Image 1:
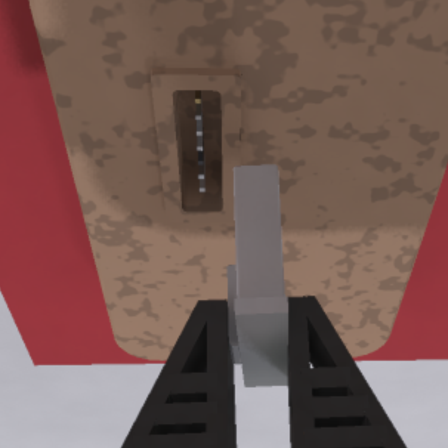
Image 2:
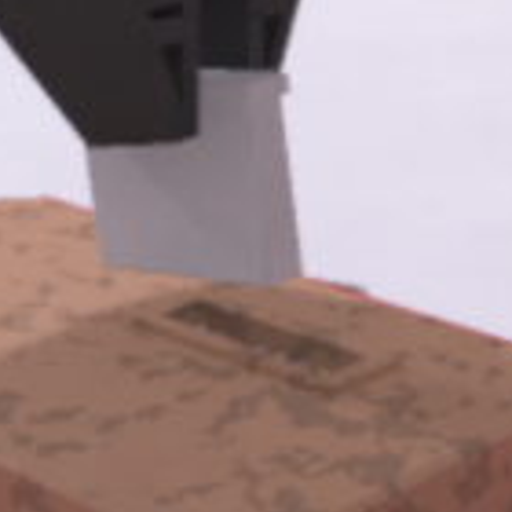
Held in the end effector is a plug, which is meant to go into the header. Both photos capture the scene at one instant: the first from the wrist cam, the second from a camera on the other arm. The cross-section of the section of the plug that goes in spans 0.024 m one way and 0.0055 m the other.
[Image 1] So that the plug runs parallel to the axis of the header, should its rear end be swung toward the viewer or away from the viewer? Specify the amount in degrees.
toward, 7°
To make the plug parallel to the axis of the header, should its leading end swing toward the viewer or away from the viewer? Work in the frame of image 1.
away
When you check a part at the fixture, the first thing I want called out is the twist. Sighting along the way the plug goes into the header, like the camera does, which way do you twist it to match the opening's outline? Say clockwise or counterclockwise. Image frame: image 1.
clockwise
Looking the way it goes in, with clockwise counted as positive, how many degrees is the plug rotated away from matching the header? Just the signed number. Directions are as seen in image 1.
-3
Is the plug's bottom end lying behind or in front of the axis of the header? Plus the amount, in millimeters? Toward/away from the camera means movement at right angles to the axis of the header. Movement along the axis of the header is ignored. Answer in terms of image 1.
behind, 0.9 mm
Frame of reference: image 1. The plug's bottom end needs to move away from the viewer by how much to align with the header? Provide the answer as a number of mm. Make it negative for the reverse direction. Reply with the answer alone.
-0.9
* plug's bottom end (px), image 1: [258, 213]
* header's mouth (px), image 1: [200, 156]
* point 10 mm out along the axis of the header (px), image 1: [199, 214]
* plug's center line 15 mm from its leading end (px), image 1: [262, 315]
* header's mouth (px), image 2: [260, 335]
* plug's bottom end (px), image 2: [199, 270]
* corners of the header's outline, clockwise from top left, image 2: [159, 314], [200, 299], [368, 357], [327, 374]
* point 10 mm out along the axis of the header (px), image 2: [258, 245]
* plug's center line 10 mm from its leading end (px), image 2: [186, 175]
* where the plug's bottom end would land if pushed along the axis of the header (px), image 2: [202, 354]
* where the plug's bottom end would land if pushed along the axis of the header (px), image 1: [256, 161]
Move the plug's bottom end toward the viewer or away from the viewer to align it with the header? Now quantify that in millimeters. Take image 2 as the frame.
away, 4.9 mm
